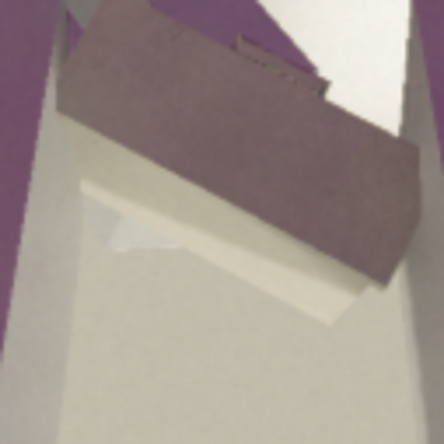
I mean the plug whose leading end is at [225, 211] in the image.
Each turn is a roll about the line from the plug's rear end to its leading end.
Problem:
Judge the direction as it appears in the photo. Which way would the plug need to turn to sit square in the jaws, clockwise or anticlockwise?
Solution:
Anticlockwise

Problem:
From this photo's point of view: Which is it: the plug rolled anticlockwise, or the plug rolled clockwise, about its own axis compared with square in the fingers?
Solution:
Clockwise

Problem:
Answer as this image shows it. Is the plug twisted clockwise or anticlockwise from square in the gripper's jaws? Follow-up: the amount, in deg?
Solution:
28 degrees clockwise
